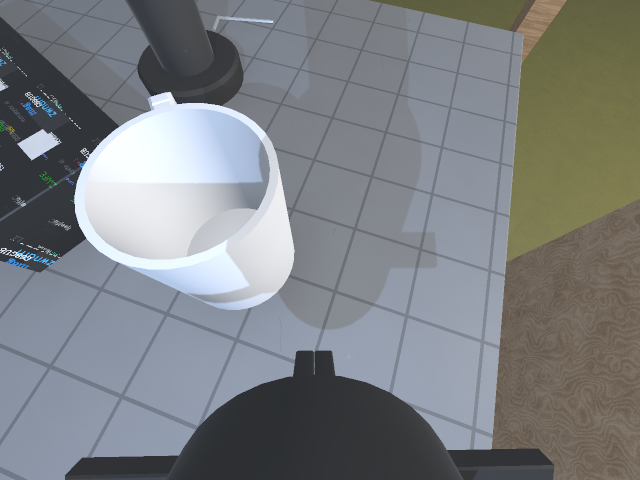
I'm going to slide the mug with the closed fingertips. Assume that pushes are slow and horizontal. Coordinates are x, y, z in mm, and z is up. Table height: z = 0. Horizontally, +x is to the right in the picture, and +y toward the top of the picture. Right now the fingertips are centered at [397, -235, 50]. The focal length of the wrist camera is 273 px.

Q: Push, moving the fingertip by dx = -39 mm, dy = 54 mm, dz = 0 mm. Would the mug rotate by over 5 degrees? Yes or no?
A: No
